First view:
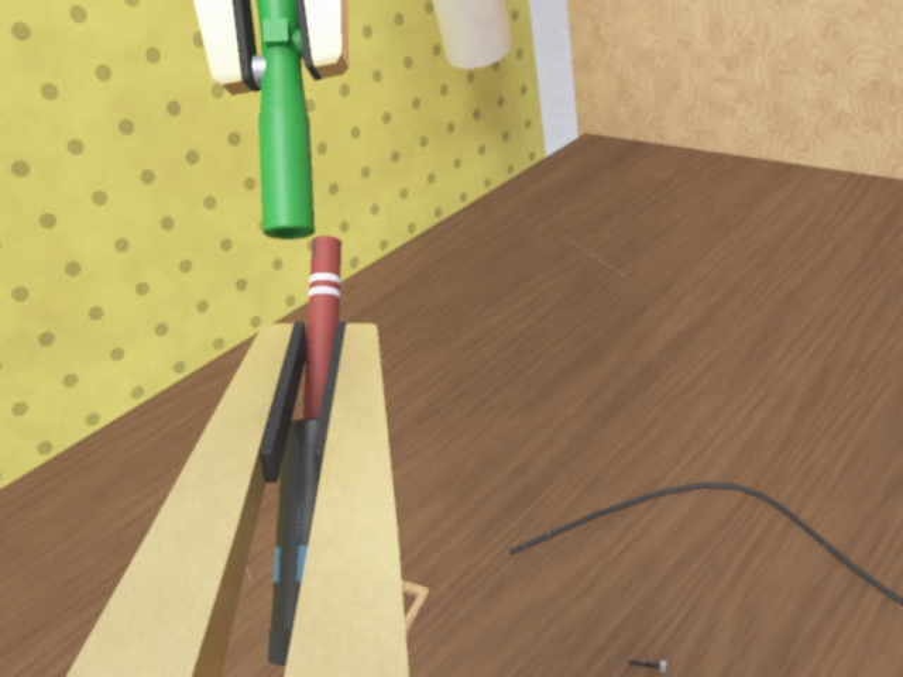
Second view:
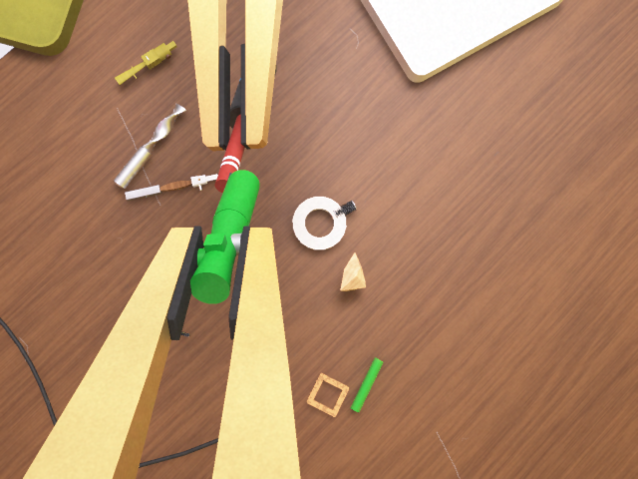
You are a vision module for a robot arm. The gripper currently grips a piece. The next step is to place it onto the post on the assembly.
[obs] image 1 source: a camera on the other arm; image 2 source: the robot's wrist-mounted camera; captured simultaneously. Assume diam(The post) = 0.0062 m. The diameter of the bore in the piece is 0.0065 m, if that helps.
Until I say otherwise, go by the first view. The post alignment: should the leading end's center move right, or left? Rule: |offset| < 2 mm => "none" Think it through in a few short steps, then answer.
Leading end at (289, 233), post at (326, 242)
Gap along the axis ≈ 1.1 mm
Pushed straight on, it lands at (288, 238)
Its miss has a component of 38.2 px left
Scale that way ≈ 4.95 px/mm
Offset = 38.2 / 4.95 = 7.7 mm
=> Right
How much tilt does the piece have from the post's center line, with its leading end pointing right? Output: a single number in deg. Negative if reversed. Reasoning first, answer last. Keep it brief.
Leading end at (289, 233)
30 mm back along its center line: (283, 94)
If it were straight, that would be at (296, 108)
The difference has a component of 13.7 px left
At about 4.81 px/mm, that's 13.7 / 4.81 = 2.8 mm
Its back end leans asin(2.8 / 30) = 5° that way, so its leading end points right
=> 5
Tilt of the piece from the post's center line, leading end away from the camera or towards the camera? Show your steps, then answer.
Leading end at (289, 233)
30 mm back along its center line: (283, 94)
If it were straight, that would be at (296, 108)
The difference has a component of 15.5 px towards the camera
At about 2.81 px/mm, that's 15.5 / 2.81 = 5.5 mm
Its back end leans asin(5.5 / 30) = 11° that way, so its leading end points away from the camera
=> Away
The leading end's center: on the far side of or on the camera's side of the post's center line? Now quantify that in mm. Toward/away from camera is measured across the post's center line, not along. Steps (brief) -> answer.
The first view: leading end at (289, 233), post at (326, 242)
The second view: leading end at (243, 183), post at (224, 186)
Let g be the gap along the axis, d the offset away from the first view's camera, and s the offset to the right in the first view
s ≈ -7.7 mm
In the first view it looks 1.3 mm out along the axis: 0.9 g - 0.43 d - 0.01 s = 1.3
In the second view it looks -2.8 mm out along the axis: 0.69 g + 0.58 d + 0.44 s = -2.8
Solving: g = 1.2 mm, d = -0.4 mm
=> 0.4 mm to the camera's side
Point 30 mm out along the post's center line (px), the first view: (332, 117)
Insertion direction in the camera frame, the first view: [0.01, 0.95, -0.32]
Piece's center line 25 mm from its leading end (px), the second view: (230, 225)
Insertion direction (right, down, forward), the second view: [0.08, -0.72, 0.69]
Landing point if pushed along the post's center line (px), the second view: (244, 181)
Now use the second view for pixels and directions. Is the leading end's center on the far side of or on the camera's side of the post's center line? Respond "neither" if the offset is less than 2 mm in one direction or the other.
Camera's side
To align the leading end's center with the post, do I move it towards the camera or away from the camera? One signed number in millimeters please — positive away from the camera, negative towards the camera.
4.8
